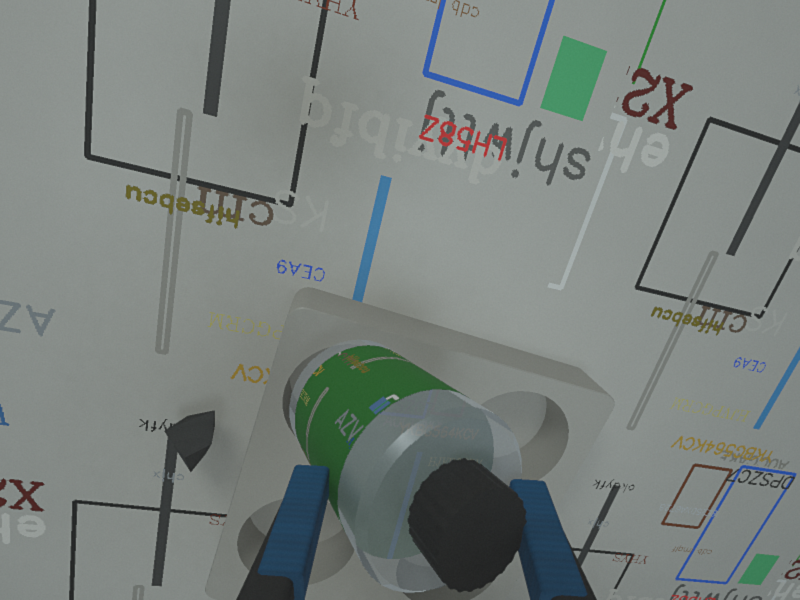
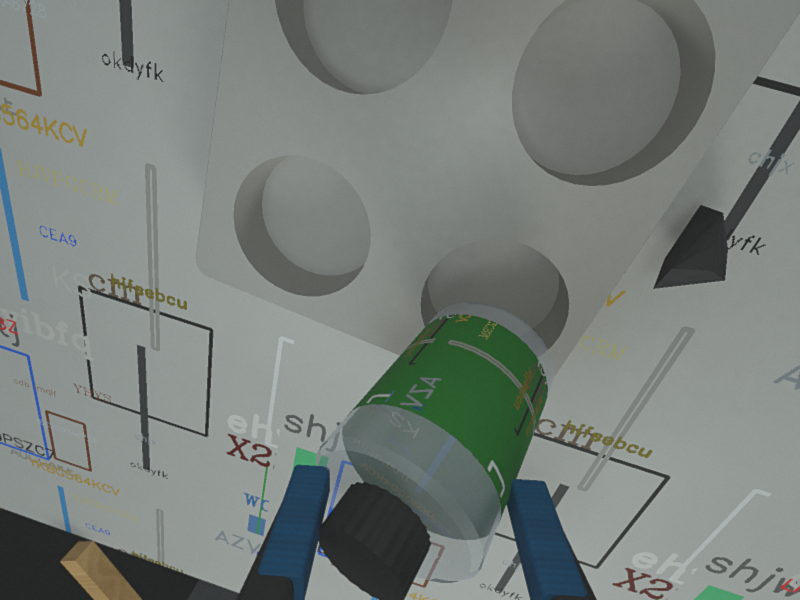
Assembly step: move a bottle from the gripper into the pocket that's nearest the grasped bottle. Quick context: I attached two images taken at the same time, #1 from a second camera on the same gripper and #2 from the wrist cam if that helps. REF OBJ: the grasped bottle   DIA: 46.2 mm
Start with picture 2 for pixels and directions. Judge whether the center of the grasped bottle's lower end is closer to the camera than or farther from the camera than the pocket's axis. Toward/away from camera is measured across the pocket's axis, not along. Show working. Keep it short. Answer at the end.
Picture 2: leading end at (486, 357), pocket at (492, 309)
Picture 1: leading end at (351, 399), pocket at (349, 403)
Let g be the gap along the axis, d the offset away from picture 2's camera, and s the offset to the right in picture 2
s ≈ -2.2 mm
In picture 2 it looks 16.7 mm out along the axis: 0.44 g + 0.9 d + 0.01 s = 16.7
In picture 1 it looks -1.6 mm out along the axis: 0.54 g - 0.84 d + 0.11 s = -1.6
Solving: g = 15.0 mm, d = 11.3 mm
Answer: Farther
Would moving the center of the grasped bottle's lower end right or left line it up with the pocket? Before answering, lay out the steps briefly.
Leading end at (486, 357), pocket at (492, 309)
Gap along the axis ≈ 15.2 mm
Pushed straight in, it lands at (486, 335)
Its miss has a component of 6.1 px left
Scale that way ≈ 2.72 px/mm
Offset = 6.1 / 2.72 = 2.2 mm
Answer: Right
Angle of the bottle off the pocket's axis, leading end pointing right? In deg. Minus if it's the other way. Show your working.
Leading end at (486, 357)
50 mm back along its center line: (419, 466)
If it were straight, that would be at (487, 467)
The difference has a component of 70.0 px left
At about 3.97 px/mm, that's 70.0 / 3.97 = 17.6 mm
Its rear end leans asin(17.6 / 50) = 21° that way, so its leading end points right
Answer: 21
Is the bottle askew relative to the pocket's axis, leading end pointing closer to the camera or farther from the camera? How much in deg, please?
6 degrees closer
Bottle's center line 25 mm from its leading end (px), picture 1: (378, 428)
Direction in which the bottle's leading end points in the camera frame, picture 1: [-0.45, -0.16, 0.88]
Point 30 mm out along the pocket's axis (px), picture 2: (493, 351)
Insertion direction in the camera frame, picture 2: [0.18, -0.42, 0.89]
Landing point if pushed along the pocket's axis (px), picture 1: (350, 378)
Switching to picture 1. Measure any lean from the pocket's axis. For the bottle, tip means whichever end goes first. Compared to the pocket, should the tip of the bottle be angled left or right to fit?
Right.
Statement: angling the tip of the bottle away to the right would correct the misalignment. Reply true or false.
true
